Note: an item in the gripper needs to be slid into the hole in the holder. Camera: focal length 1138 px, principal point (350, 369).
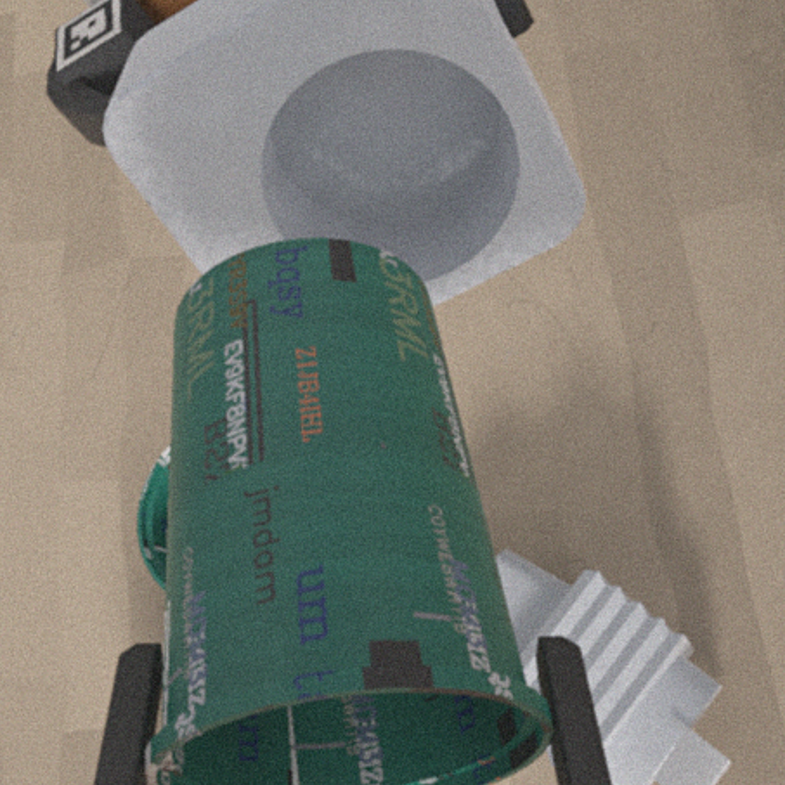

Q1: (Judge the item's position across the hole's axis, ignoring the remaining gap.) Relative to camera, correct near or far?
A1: Near
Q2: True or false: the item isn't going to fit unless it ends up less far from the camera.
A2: True
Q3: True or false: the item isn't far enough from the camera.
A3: False
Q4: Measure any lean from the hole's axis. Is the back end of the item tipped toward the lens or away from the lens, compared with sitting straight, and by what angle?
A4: Away from the lens, 19°
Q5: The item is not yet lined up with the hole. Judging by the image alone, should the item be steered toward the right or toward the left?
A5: Toward the right
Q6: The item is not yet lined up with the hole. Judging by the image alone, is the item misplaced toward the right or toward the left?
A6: Toward the left
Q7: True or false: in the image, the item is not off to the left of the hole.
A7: False
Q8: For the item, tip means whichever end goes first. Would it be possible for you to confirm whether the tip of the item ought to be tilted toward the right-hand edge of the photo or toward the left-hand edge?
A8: It ought to be tilted toward the right-hand edge.
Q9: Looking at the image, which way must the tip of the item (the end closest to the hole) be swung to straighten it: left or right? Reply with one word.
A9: right
